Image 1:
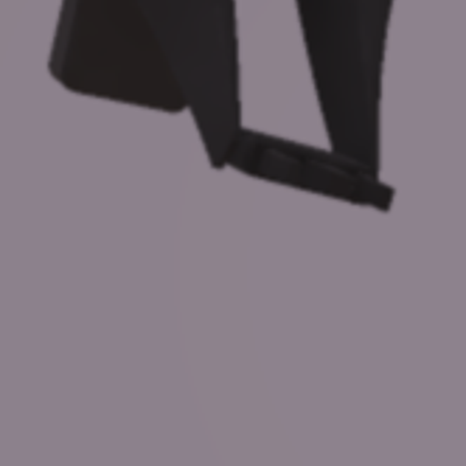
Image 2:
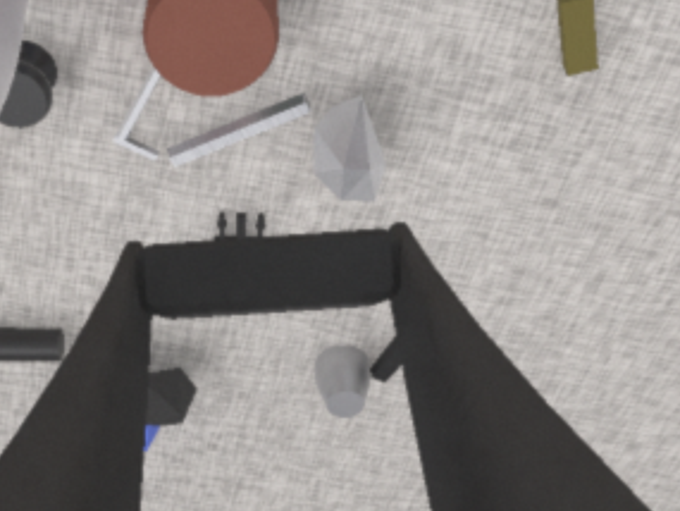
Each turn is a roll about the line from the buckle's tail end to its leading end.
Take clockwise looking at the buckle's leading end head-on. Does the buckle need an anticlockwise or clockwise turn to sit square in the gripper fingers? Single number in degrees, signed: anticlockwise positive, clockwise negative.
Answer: 0
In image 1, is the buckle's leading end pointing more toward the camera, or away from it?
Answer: Toward
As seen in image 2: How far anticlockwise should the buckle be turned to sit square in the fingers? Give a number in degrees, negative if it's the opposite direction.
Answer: 0
